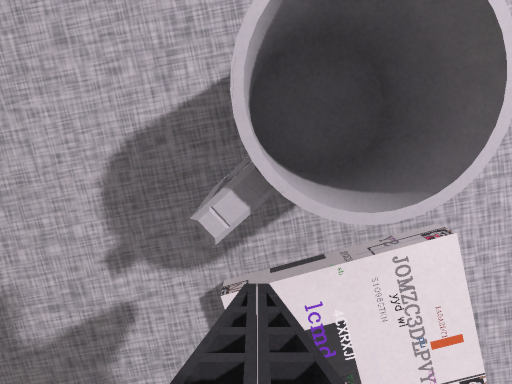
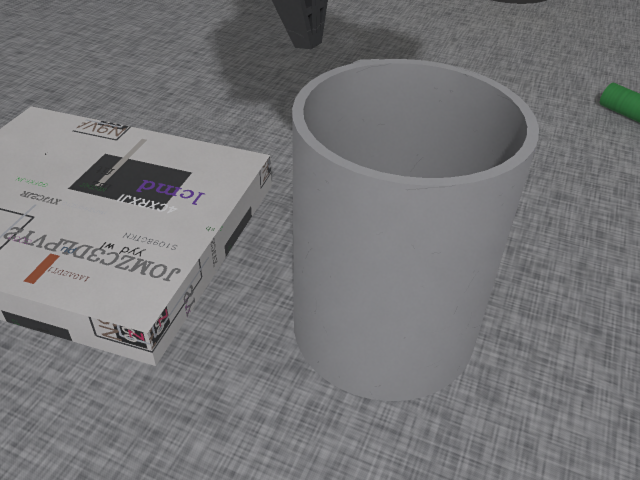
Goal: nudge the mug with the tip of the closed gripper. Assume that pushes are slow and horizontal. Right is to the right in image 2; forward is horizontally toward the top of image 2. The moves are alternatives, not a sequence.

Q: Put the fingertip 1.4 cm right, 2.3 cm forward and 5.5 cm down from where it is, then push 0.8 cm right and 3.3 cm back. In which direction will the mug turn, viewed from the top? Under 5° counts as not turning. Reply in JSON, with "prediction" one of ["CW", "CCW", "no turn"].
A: {"prediction": "no turn"}

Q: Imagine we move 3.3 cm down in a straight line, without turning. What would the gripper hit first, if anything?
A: Nothing

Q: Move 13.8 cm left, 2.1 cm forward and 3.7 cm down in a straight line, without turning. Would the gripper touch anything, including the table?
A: No.
